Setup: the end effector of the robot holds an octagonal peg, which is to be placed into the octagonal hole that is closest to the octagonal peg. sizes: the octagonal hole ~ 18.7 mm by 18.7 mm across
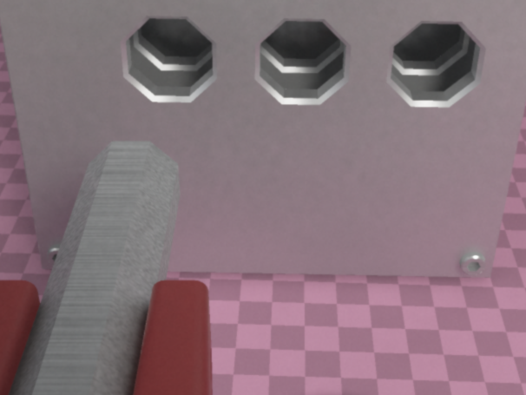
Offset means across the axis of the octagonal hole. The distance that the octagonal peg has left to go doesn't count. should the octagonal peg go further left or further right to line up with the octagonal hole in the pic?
further right
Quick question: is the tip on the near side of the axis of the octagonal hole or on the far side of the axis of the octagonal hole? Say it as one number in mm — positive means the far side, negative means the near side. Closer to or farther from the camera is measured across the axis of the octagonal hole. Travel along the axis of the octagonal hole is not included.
8.5
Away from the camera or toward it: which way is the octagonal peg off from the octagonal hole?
away
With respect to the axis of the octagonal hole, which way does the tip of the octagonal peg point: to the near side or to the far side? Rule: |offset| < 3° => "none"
none
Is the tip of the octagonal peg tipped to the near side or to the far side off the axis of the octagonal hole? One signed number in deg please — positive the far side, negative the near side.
1.2
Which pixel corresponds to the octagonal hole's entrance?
x=169, y=60
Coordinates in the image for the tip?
x=134, y=179
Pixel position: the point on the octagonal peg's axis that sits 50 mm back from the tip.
x=84, y=377
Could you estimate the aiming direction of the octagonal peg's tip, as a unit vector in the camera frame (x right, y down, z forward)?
[0.00, -0.53, 0.85]
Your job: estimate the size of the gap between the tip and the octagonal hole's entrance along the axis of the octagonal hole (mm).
34.4 mm
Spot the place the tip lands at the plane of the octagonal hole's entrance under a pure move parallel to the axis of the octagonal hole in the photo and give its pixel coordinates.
x=157, y=92
